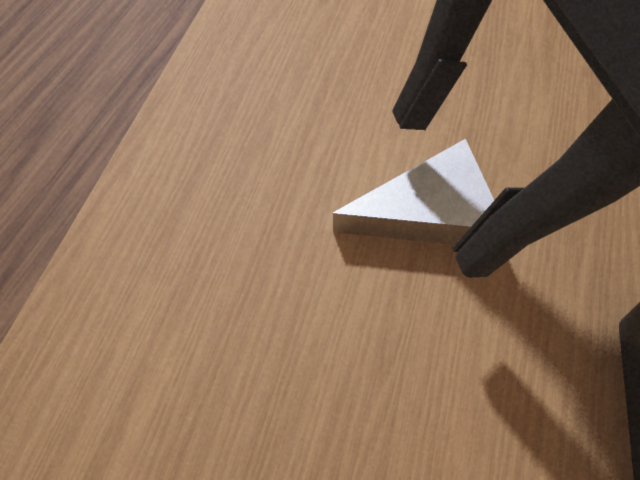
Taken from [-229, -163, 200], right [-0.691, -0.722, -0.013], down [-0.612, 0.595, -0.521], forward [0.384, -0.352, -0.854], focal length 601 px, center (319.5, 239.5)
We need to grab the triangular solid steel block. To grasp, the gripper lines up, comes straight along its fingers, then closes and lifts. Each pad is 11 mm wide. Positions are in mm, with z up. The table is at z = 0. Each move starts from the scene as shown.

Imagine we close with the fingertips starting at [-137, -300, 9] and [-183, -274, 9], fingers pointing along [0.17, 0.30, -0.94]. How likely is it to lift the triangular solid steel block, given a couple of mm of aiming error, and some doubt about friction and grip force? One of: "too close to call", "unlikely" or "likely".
likely

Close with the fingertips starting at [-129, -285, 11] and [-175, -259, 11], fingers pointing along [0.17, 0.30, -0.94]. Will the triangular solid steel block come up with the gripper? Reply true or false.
true

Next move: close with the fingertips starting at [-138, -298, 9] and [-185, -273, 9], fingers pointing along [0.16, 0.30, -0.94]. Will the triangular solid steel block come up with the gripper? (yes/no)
yes
